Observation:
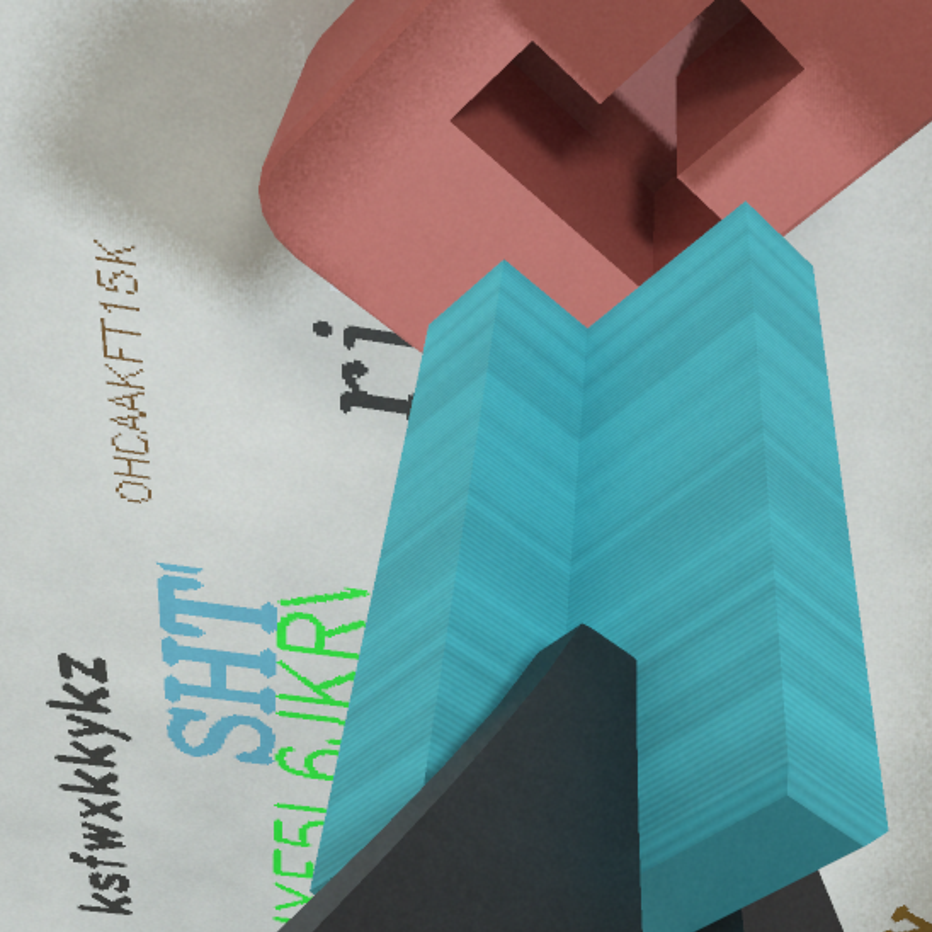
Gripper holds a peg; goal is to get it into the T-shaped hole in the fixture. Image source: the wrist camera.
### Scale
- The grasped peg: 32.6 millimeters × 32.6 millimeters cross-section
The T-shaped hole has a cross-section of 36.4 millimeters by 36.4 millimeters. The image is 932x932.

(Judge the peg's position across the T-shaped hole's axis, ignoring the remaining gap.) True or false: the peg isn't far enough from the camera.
True
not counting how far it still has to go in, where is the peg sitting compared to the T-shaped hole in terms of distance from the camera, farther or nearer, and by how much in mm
nearer, 1.0 mm
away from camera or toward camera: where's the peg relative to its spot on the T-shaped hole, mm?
toward camera, 1.0 mm
